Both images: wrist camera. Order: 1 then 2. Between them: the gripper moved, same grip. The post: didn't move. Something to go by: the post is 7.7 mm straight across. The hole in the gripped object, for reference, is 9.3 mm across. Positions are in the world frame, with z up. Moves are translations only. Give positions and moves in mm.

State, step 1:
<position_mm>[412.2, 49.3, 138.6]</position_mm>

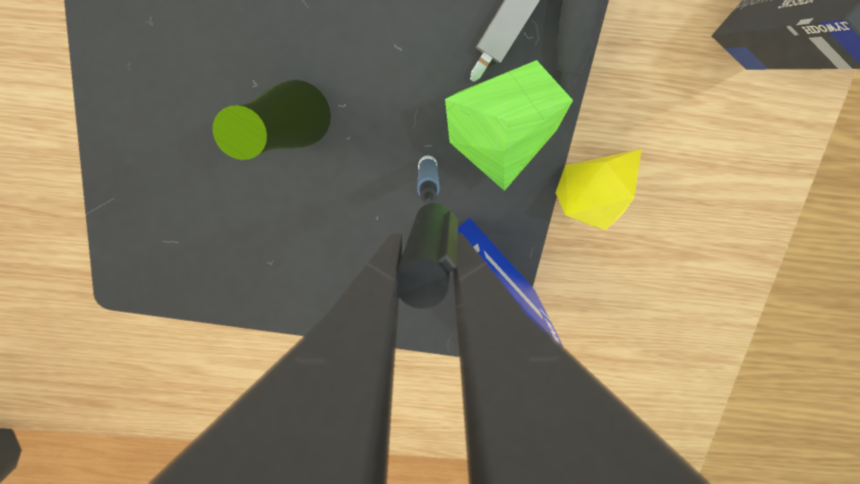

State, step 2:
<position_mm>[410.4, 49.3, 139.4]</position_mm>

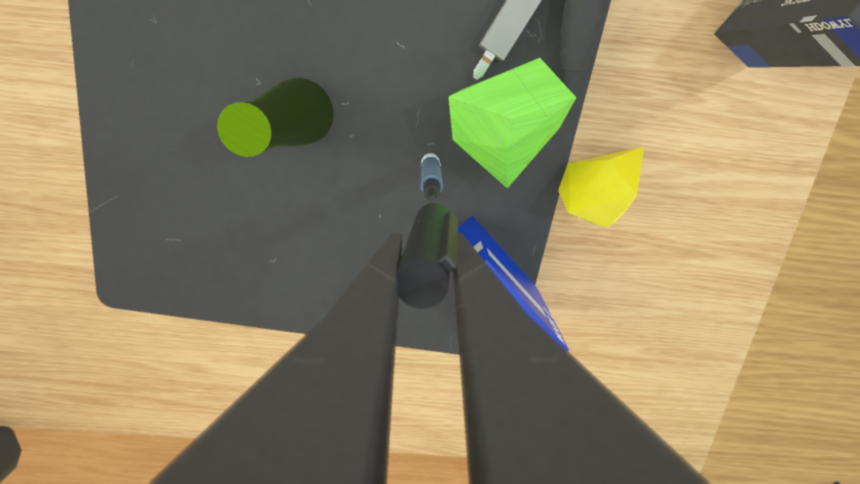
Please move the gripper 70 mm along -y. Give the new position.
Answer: [410.4, -20.7, 139.4]
